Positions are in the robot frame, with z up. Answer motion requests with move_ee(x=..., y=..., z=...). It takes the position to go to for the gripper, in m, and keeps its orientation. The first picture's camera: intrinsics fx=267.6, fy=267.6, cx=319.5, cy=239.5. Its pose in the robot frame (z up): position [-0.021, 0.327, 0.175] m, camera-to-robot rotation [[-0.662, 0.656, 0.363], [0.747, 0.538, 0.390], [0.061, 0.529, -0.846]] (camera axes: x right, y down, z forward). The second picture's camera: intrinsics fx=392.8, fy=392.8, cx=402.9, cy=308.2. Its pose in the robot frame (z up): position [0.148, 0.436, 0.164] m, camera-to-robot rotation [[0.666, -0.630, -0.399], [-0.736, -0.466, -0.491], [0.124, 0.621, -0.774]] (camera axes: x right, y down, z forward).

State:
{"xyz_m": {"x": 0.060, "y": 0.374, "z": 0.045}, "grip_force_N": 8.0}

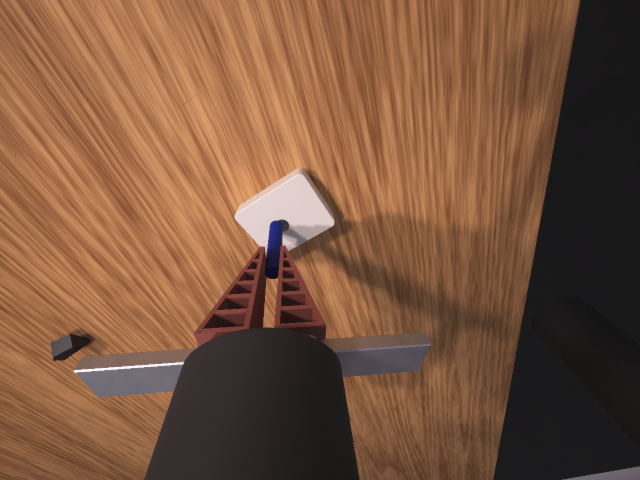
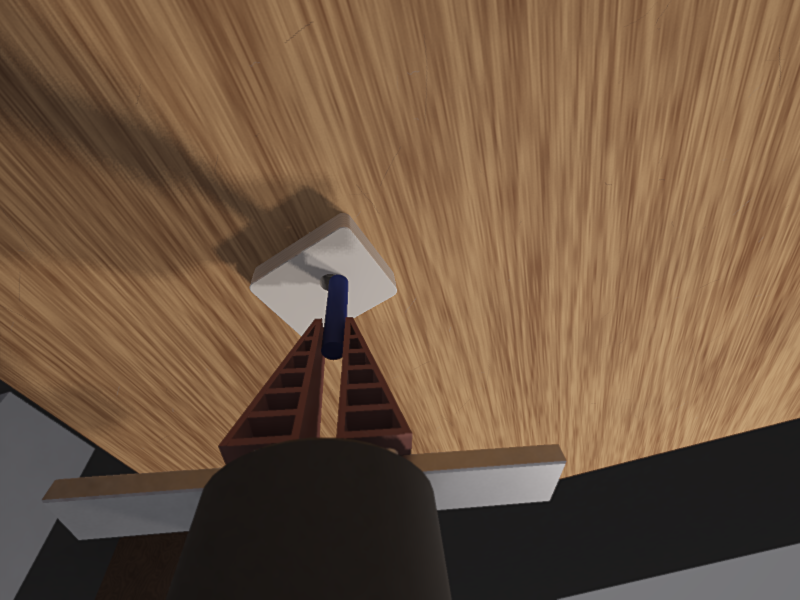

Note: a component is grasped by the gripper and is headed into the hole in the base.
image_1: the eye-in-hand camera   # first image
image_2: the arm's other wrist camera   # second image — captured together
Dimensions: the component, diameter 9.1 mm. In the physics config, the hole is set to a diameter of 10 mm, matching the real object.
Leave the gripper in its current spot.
move_ee(x=0.060, y=0.374, z=0.045)
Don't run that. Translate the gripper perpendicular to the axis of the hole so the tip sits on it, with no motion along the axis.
move_ee(x=0.057, y=0.377, z=0.045)
